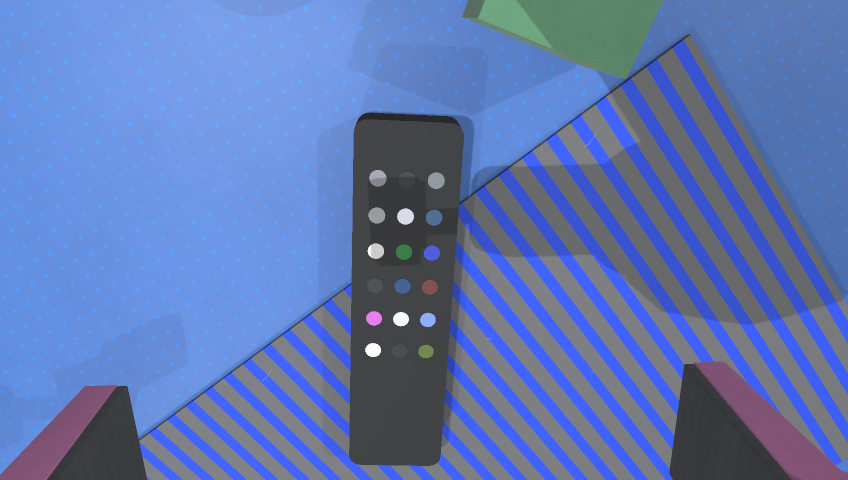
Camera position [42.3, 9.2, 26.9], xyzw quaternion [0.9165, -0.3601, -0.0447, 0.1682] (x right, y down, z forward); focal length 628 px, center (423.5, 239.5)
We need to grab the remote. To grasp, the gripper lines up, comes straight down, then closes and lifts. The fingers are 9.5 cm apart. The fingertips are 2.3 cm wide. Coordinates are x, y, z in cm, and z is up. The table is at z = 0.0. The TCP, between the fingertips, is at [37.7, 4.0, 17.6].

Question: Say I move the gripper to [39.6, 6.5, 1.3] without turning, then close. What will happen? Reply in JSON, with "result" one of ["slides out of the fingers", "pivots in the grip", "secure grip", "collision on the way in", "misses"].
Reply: {"result": "secure grip"}

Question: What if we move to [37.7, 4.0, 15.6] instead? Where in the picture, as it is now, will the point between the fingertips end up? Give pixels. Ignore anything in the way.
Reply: [409, 371]

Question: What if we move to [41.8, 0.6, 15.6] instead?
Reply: [662, 352]

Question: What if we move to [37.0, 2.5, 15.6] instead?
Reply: [433, 435]
